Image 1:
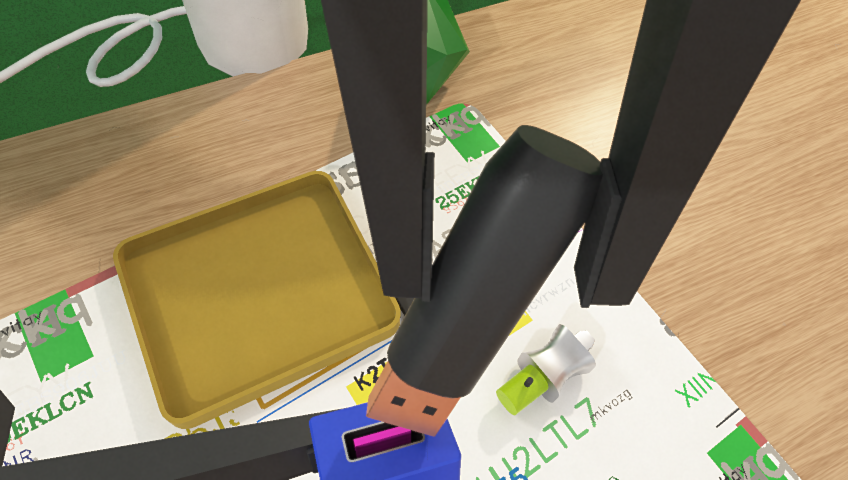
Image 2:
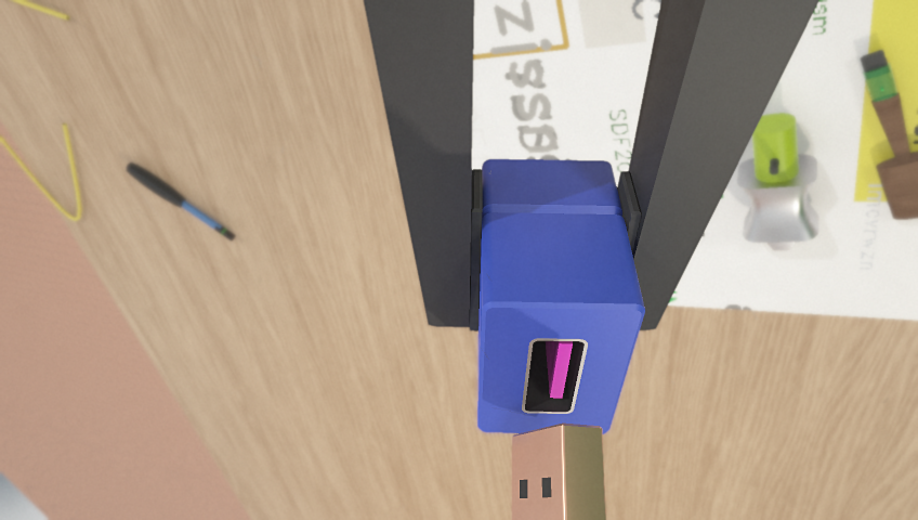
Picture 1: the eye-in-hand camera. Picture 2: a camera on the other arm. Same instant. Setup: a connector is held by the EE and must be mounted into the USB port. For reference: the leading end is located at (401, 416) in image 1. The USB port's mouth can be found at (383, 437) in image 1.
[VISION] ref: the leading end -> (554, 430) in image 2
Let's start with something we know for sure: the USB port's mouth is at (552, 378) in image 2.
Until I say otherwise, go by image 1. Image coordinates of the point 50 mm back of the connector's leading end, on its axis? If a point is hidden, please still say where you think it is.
(553, 164)
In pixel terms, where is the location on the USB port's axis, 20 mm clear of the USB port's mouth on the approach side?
(376, 362)
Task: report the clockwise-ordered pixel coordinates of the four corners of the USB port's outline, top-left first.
(343, 434), (415, 414), (423, 439), (349, 461)
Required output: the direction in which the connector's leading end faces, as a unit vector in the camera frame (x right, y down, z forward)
[-0.39, 0.76, 0.51]
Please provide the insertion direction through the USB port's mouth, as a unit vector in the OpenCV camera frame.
[0.00, 0.75, 0.66]
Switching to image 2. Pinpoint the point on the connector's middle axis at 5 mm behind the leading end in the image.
(555, 481)
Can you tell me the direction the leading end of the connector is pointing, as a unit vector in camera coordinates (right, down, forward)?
[0.03, -0.93, 0.36]
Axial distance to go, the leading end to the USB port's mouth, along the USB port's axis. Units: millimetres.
4.2 mm
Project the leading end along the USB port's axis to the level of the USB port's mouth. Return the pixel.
(551, 396)
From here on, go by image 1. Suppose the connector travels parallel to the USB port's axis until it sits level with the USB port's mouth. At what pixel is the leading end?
(402, 430)
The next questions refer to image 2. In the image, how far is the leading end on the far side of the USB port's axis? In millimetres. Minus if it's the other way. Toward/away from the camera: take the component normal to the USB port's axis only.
3.3
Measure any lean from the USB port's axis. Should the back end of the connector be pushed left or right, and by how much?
Right, 4°
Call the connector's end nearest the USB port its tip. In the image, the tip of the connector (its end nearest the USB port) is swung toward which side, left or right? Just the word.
right
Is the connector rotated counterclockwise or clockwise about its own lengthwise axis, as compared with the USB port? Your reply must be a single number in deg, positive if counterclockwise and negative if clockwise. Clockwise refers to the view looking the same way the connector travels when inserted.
-20
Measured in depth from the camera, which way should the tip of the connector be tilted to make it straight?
Away from the camera
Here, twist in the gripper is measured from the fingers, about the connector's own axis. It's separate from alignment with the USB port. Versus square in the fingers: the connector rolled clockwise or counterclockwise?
Counterclockwise
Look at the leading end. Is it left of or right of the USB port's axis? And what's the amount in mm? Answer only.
Left, 0.4 mm
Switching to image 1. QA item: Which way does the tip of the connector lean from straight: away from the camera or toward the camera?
The tip leans 5° toward the camera.
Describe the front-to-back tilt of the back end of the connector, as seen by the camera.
Leaning away from the camera
